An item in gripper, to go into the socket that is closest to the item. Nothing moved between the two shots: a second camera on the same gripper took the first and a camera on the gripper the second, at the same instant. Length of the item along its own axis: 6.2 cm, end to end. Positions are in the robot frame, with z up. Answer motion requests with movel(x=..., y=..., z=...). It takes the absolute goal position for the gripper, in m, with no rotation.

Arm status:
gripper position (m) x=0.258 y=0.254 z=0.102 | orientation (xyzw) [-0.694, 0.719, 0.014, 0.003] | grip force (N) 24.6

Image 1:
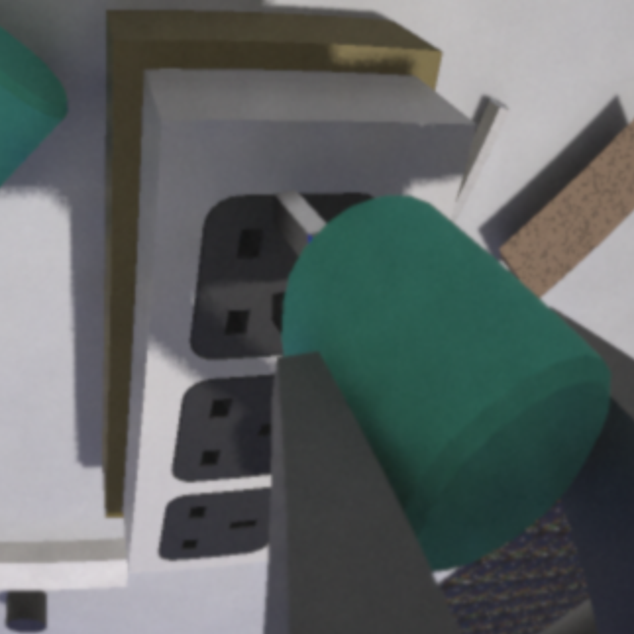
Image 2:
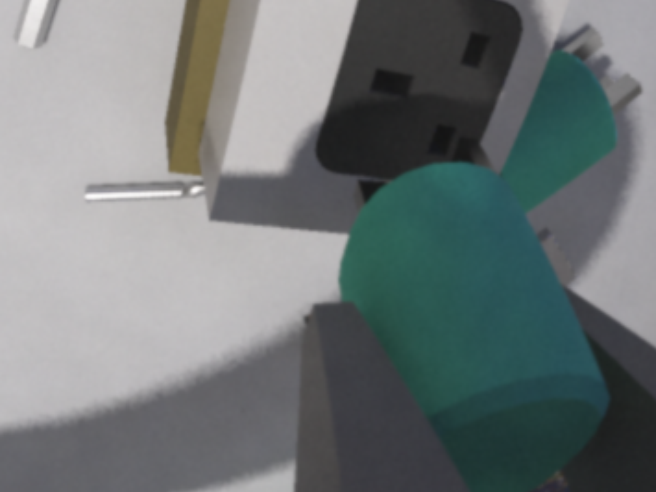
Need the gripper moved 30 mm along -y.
movel(x=0.258, y=0.224, z=0.102)

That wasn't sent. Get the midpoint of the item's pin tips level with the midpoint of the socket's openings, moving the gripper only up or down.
movel(x=0.258, y=0.254, z=0.090)
